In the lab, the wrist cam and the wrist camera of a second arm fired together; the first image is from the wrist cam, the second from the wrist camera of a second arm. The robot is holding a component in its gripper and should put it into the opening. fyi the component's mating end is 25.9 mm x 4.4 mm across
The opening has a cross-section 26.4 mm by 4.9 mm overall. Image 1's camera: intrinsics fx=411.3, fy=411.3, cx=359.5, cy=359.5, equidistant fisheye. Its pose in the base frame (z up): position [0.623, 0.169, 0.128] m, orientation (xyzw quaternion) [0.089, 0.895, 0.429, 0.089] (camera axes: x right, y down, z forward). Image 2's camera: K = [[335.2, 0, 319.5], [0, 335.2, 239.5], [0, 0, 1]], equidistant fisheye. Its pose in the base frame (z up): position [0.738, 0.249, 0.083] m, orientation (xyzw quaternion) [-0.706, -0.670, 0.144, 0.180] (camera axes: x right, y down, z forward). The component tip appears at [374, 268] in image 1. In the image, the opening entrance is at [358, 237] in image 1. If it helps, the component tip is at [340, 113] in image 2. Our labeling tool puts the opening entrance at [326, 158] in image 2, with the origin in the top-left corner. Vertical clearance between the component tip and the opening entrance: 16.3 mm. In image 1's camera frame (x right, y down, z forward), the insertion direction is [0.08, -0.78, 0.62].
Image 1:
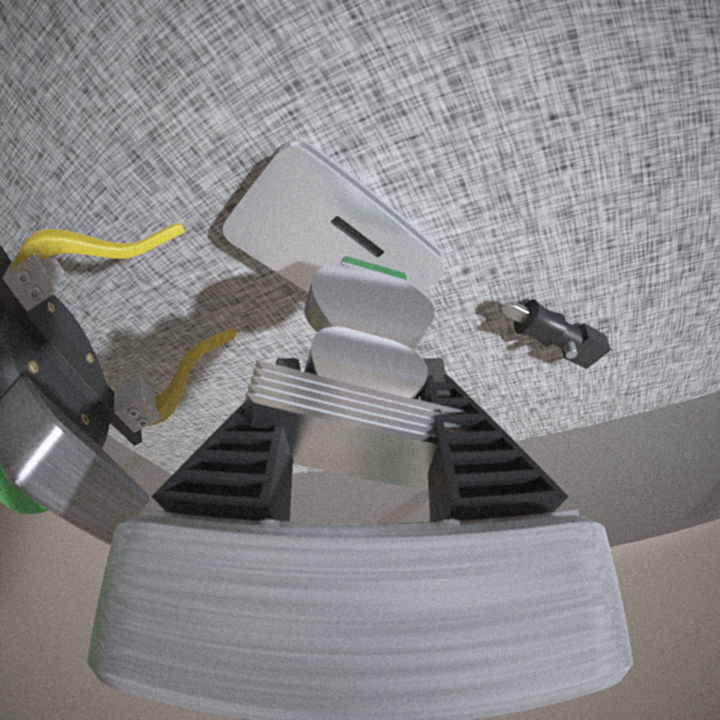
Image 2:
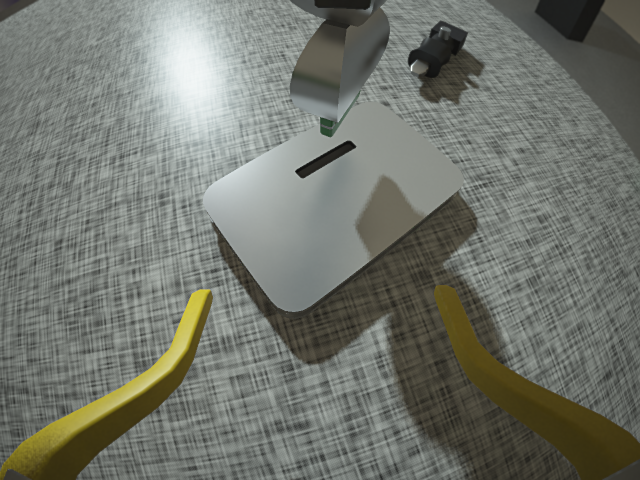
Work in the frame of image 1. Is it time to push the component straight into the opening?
No. Roll the component 26° clockwise, as seen from its tail end. Move the component 7.8 mm left and 2.1 mm to the near side. Then slide it straight in.
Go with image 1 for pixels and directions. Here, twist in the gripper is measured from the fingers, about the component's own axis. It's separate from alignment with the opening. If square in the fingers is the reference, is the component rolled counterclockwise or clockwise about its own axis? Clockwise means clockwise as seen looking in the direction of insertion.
clockwise
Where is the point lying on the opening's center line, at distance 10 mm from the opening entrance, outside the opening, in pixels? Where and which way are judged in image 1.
[355, 251]
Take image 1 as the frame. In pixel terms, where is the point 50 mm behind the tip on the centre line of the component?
[361, 371]
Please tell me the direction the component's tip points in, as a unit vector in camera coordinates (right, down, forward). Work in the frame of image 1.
[0.10, -0.77, 0.63]
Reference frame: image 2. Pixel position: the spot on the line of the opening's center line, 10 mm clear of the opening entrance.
[328, 139]
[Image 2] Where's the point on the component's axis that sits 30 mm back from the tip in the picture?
[347, 39]
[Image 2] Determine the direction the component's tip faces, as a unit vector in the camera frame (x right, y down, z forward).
[-0.02, 0.43, 0.90]
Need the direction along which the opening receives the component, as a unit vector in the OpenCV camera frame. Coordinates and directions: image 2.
[-0.04, 0.45, 0.89]
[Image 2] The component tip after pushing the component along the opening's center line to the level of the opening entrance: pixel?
[337, 144]
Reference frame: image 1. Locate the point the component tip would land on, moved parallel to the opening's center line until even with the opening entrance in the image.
[376, 243]
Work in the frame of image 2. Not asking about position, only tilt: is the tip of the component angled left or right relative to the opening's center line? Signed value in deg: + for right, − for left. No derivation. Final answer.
1
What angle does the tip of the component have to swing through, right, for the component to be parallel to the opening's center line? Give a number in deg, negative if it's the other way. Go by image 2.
-1
